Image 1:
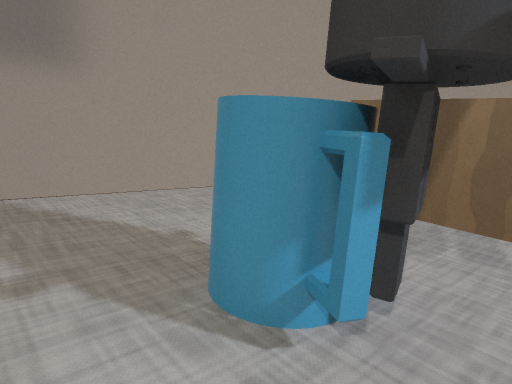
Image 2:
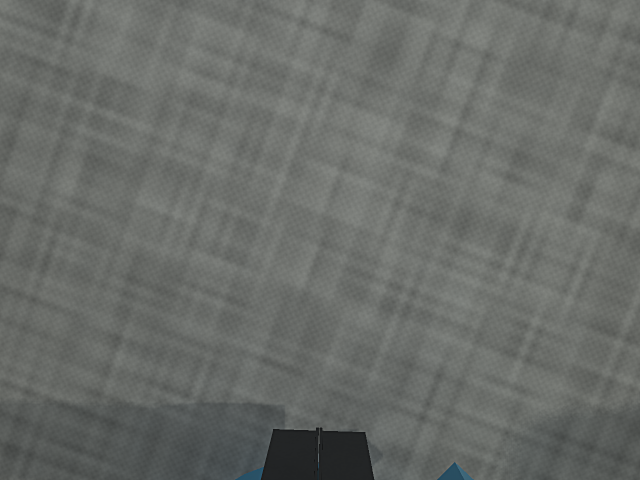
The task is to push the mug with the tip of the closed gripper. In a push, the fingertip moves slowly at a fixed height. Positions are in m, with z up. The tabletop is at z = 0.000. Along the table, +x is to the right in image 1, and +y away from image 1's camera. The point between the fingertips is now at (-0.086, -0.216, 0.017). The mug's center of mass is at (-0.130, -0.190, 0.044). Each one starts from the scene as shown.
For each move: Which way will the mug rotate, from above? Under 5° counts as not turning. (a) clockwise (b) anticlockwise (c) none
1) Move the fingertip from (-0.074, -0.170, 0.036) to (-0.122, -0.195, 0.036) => a
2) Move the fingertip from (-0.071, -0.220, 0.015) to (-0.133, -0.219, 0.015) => a
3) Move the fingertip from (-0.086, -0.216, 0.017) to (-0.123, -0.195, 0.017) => c
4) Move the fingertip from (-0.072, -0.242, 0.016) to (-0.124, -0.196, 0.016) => c
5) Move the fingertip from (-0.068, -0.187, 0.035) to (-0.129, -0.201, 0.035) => a
